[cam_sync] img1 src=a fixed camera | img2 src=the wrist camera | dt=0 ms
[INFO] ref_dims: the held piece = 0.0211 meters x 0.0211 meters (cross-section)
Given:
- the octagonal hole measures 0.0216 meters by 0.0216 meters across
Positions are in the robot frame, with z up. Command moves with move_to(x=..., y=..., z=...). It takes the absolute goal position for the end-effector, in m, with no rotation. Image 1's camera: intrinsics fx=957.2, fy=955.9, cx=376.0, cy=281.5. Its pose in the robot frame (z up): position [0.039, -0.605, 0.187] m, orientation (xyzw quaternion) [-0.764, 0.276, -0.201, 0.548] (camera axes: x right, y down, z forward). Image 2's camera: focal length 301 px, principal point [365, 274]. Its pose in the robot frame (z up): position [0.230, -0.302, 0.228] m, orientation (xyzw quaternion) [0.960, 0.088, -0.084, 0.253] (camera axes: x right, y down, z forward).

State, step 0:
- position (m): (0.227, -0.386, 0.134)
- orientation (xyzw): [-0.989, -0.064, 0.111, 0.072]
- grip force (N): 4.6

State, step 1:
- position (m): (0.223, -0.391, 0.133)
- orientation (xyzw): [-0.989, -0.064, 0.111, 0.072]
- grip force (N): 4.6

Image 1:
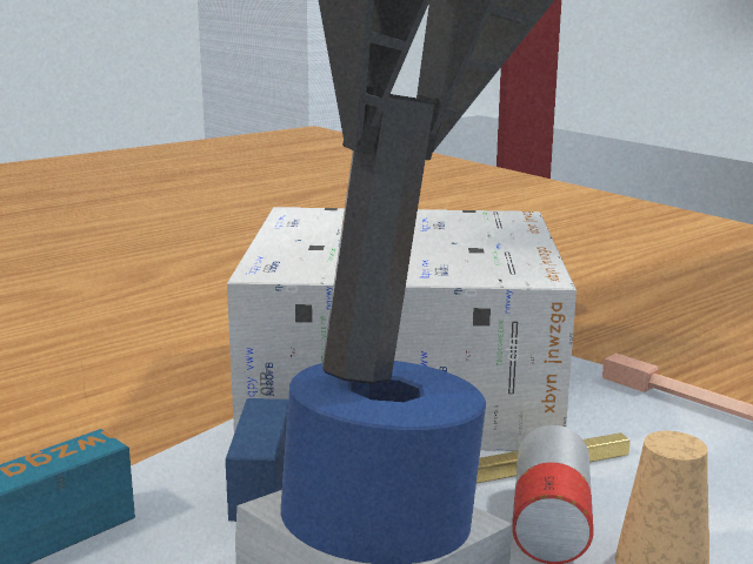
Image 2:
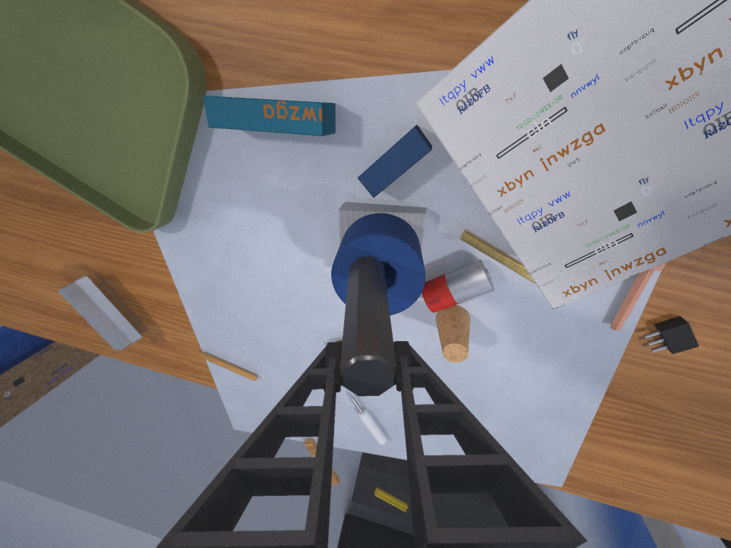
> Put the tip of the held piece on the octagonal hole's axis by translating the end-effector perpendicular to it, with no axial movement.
move_to(x=0.231, y=-0.396, z=0.132)

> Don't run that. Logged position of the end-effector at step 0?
(0.227, -0.386, 0.134)

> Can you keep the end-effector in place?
move_to(x=0.223, y=-0.391, z=0.133)
